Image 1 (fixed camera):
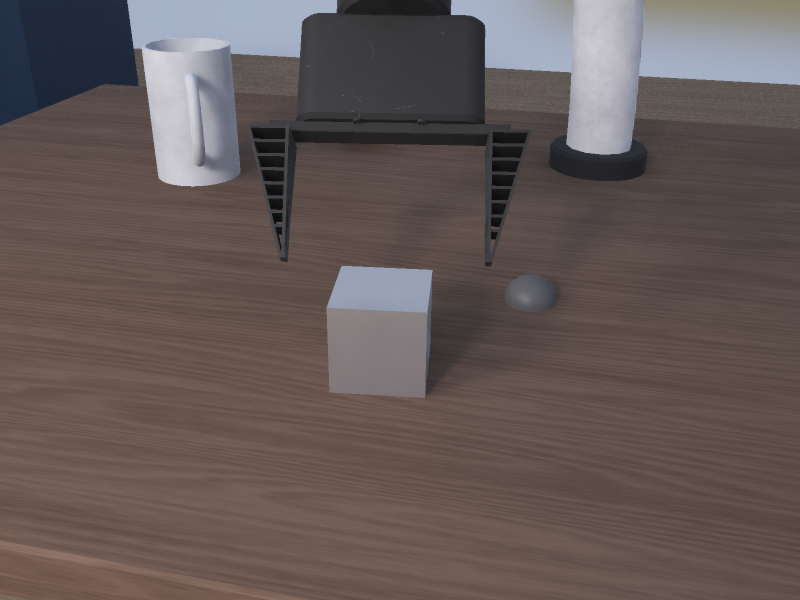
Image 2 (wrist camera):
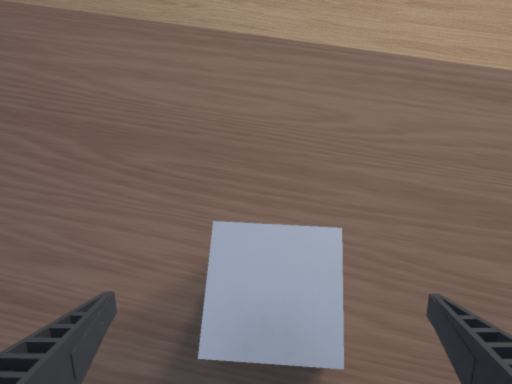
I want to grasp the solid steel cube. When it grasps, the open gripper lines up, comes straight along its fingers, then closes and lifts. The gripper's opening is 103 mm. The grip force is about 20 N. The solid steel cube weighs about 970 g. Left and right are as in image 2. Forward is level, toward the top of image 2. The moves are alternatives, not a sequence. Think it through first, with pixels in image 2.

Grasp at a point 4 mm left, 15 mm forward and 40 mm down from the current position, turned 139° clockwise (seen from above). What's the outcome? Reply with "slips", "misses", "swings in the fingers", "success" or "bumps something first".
Open fingertips: (164, 363) and (343, 205)
Their height above the table: 22 mm
Way in: clear.
The fingers overlap it by 37 mm from their tips.
They meet a corner or a slope.
That's too steep for friction to hold.
Answer: slips

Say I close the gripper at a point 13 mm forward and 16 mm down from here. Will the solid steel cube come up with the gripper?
Open fingertips: (135, 271) and (406, 273)
Their height above the table: 46 mm
Way in: clear.
The fingers overlap it by 9 mm from their tips.
Width at the pads: 49 mm
Once gripped, the pads press on it head-on.
Weight: about 970 g
Center of mass: (273, 299)
The pads can hold that.
Answer: Yes.

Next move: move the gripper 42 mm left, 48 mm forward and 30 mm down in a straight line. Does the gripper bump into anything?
Path of the gripper's tip: (269, 303) to (174, 202)
Height above the table: 62 mm to 32 mm
After 40 mm, a finger hits the solid steel cube at (340, 229).
Answer: Yes

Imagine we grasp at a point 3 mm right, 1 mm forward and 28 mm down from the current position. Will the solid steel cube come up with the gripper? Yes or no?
Open fingertips: (148, 308) and (410, 310)
Their height above the table: 34 mm
Way in: clear.
The fingers overlap it by 24 mm from their tips.
Width at the pads: 49 mm
Once gripped, the pads press on it head-on.
Weight: about 970 g
Center of mass: (273, 299)
The pads can hold that.
Answer: Yes

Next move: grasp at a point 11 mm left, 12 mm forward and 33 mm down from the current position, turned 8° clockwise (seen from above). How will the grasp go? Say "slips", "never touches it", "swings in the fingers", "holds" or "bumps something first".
Open fingertips: (124, 266) and (368, 304)
Their height above the table: 29 mm
Way in: clear.
The fingers overlap it by 30 mm from their tips.
Width at the pads: 49 mm
Once gripped, the pads press on it head-on.
Weight: about 970 g
Center of mass: (273, 299)
The pads can hold that.
Answer: holds

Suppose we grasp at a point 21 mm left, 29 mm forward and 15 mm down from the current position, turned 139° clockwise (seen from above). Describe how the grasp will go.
Open fingertips: (104, 322) and (309, 155)
Their height above the table: 47 mm
Way in: clear.
The fingers overlap it by 4 mm from their tips.
They meet a corner or a slope.
That's too steep for friction to hold.
Answer: It slips out as the fingers close.
